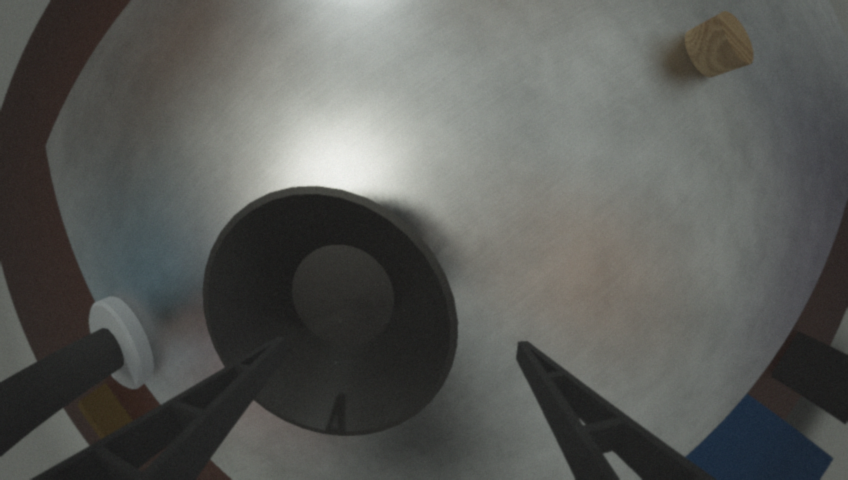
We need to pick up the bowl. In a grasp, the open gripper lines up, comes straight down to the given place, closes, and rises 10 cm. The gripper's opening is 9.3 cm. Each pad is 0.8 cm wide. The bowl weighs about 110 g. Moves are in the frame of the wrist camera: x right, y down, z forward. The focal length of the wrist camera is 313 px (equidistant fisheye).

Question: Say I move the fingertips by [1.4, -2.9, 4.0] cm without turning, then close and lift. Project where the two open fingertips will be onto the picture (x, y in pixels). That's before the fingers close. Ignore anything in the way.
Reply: [341, 268] and [522, 268]

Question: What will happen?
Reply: It swings in the fingers, since they grip too far from its center of mass.
